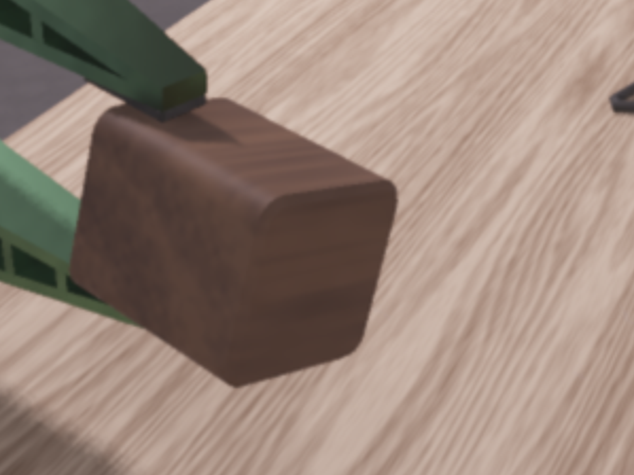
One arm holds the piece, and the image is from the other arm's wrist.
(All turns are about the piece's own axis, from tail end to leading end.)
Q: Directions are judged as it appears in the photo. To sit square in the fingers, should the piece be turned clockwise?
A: No
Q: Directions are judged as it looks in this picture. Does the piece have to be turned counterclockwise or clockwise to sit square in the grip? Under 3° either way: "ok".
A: Counterclockwise
